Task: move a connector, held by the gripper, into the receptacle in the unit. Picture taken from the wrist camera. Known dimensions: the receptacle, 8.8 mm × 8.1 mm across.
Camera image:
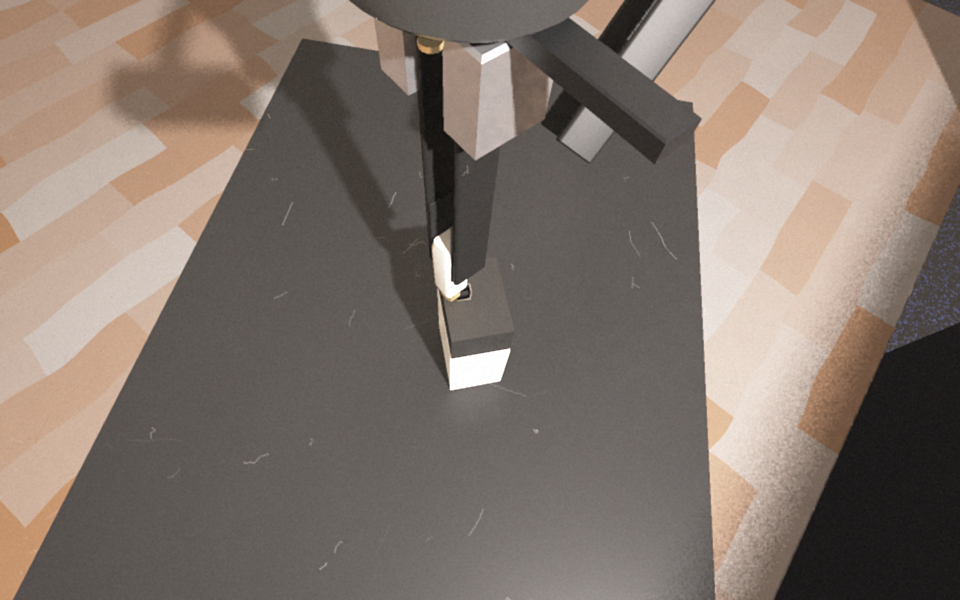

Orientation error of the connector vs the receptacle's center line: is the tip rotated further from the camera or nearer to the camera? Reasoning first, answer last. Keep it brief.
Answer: Tip at (451, 293)
50 mm back along its center line: (449, 245)
If it were straight, that would be at (451, 240)
The difference has a component of 4.5 px nearer to the camera
At about 2.01 px/mm, that's 4.5 / 2.01 = 2.2 mm
Its top leans asin(2.2 / 50) = 3° that way, so its tip points further from the camera
Answer: further
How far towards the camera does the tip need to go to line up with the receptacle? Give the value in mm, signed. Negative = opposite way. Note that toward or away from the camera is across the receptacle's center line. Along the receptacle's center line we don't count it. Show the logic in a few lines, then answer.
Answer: Tip at (451, 293), receptacle at (462, 292)
Gap along the axis ≈ 2.3 mm
Pushed straight in, it lands at (451, 295)
Its miss has a component of 3.6 px nearer to the camera
Scale that way ≈ 1.71 px/mm
Offset = 3.6 / 1.71 = 2.1 mm
Answer: -2.1
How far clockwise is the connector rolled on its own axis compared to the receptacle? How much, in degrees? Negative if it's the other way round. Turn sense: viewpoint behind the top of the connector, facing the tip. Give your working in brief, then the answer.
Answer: Across its tip, its midline runs from (445, 298) to (457, 289)
Matched to the receptacle, that would run from (443, 295) to (458, 292)
So it's rolled about 28° anticlockwise
Answer: -28
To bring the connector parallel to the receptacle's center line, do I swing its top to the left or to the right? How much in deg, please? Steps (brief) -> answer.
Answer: Tip at (451, 293)
50 mm back along its center line: (449, 245)
If it were straight, that would be at (451, 240)
The difference has a component of 1.3 px to the left
At about 2.38 px/mm, that's 1.3 / 2.38 = 0.5 mm
Its top leans asin(0.5 / 50) = 1° that way, so its tip points to the right
Answer: right, 1°
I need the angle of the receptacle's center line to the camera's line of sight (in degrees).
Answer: 27°
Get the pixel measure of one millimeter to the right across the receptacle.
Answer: 1.9
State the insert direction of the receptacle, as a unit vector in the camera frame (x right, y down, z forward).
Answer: [-0.06, 0.44, 0.90]
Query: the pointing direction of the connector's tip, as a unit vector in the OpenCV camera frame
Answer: [-0.04, 0.40, 0.92]
